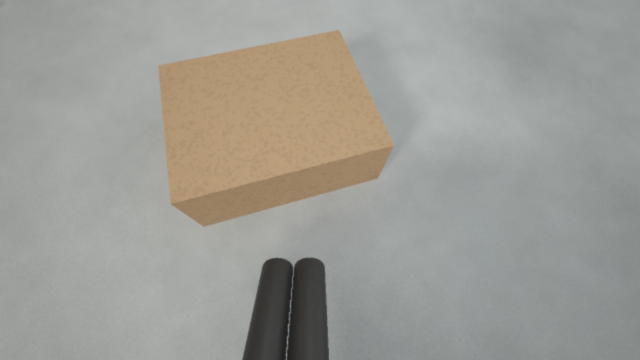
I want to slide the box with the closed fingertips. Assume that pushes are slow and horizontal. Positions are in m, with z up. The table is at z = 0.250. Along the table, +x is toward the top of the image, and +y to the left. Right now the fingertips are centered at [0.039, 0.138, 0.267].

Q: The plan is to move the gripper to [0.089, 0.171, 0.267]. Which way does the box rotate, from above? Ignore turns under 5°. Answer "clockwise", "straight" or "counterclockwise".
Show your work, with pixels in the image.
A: The push goes from [293, 266] to [220, 145].
In the image, it goes mostly up.
The center of mass is at [273, 125].
The push's line passes left of the center of mass.
Pushing up, left of the center of mass, turns it clockwise.
Answer: clockwise

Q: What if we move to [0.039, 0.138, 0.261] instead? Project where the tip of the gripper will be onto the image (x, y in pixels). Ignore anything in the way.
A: [294, 268]

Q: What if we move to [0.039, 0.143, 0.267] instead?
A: [278, 266]

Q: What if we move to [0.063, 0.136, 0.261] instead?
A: [302, 208]

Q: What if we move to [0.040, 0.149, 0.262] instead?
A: [265, 266]

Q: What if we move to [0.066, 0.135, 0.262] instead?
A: [302, 199]
